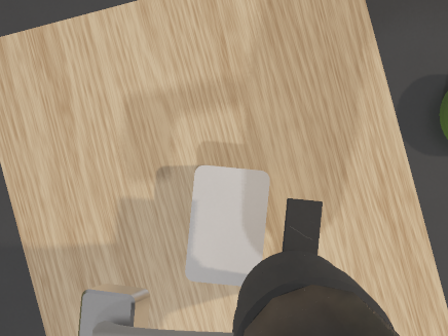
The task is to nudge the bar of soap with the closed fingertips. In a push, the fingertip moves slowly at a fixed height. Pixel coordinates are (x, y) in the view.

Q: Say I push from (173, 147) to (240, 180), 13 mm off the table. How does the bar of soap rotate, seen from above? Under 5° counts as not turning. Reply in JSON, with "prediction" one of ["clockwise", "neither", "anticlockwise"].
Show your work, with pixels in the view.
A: In the view, it goes mostly right.
The center of mass is at (227, 224).
The push's line passes above the center of mass.
Pushing right, above the center of mass, turns it clockwise.
Answer: {"prediction": "clockwise"}
